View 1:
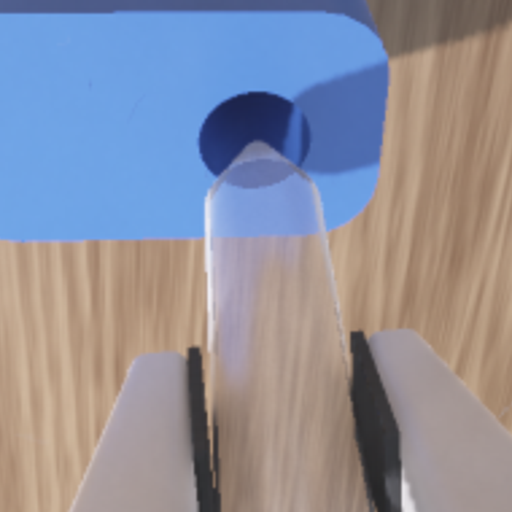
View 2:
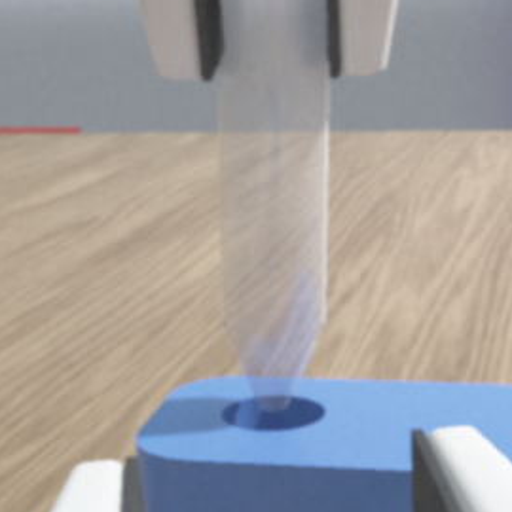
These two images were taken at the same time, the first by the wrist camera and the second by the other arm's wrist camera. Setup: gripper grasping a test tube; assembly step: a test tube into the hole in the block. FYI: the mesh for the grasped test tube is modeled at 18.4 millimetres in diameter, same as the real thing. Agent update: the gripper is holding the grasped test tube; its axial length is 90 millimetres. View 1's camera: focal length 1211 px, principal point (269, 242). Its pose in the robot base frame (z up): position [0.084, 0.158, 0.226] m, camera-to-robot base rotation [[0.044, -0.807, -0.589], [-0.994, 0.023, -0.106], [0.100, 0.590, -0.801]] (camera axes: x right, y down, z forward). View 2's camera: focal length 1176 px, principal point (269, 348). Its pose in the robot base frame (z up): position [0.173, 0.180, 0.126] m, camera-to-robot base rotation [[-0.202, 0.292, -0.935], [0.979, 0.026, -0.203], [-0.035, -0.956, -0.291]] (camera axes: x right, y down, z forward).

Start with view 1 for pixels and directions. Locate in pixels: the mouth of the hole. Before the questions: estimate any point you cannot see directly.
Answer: (254, 141)
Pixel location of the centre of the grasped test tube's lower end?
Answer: (257, 153)
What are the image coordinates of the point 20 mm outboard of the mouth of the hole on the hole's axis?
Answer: (266, 209)
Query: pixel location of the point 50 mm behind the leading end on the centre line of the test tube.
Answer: (277, 348)
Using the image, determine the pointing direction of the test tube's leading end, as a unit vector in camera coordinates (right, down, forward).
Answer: [-0.06, -0.59, 0.81]
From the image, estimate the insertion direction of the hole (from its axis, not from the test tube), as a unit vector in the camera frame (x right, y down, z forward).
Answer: [-0.10, -0.59, 0.80]
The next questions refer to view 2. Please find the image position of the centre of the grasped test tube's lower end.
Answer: (272, 407)
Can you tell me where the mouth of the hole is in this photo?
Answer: (273, 412)
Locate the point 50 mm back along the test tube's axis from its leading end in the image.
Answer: (273, 129)
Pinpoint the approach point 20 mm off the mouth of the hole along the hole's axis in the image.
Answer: (269, 305)
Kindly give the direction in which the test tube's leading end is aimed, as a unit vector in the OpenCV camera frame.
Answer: [0.00, 0.95, 0.30]
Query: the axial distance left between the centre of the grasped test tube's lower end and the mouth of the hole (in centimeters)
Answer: 0.02 cm
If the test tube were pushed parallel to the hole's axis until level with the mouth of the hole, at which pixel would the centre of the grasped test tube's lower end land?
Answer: (273, 408)
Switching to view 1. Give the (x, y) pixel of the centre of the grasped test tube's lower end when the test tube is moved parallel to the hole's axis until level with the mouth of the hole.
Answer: (257, 152)
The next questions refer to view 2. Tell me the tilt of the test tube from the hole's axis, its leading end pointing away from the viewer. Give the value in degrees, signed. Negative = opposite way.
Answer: 1
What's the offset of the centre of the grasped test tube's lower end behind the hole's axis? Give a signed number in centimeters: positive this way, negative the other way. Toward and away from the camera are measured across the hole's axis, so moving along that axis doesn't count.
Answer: 0.23
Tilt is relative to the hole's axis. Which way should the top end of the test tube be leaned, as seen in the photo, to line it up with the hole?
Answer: Left
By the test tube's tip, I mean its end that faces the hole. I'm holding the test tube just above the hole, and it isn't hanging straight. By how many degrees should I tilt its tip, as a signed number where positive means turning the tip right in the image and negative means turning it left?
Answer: 2°
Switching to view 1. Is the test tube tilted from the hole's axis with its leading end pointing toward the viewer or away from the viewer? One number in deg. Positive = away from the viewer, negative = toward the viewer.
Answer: 1
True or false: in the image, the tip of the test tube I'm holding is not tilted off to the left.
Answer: True
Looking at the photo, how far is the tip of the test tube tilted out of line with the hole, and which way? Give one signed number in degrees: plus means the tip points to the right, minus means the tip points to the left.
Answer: 2°
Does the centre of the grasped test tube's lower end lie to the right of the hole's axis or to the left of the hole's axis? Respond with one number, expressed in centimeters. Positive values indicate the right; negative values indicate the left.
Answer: 0.01
